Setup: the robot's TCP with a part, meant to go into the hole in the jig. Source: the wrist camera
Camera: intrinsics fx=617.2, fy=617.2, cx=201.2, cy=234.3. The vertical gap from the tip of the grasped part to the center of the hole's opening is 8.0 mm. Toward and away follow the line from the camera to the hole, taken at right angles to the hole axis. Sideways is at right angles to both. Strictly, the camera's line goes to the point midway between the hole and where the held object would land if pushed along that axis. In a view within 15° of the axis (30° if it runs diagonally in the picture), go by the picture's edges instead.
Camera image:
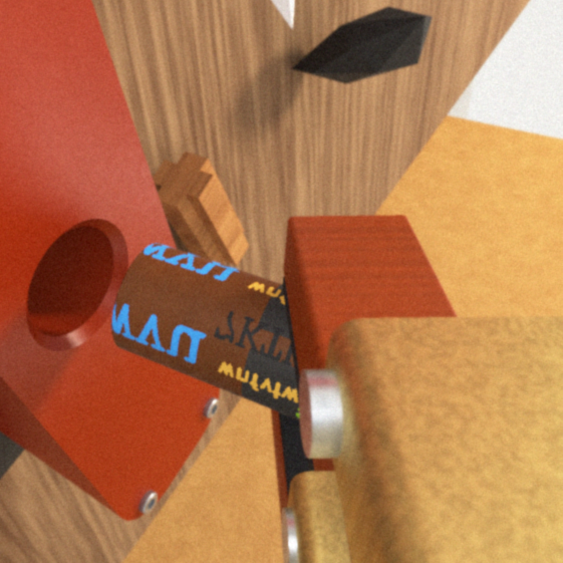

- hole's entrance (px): [81, 285]
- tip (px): [139, 294]
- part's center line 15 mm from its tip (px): [246, 334]
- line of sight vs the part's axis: 67°
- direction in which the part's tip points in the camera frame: [-0.90, -0.29, 0.33]
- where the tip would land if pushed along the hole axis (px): [94, 274]
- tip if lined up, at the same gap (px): [126, 307]

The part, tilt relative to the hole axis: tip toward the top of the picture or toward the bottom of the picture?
down

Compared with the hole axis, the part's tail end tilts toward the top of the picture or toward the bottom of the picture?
up

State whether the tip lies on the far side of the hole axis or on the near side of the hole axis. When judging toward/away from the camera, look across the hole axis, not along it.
far side

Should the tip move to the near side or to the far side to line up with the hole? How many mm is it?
near side, 1 mm

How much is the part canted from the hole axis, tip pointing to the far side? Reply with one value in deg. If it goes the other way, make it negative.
-10

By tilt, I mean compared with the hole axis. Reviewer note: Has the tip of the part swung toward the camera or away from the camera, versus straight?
The tip has swung 10° toward the camera.
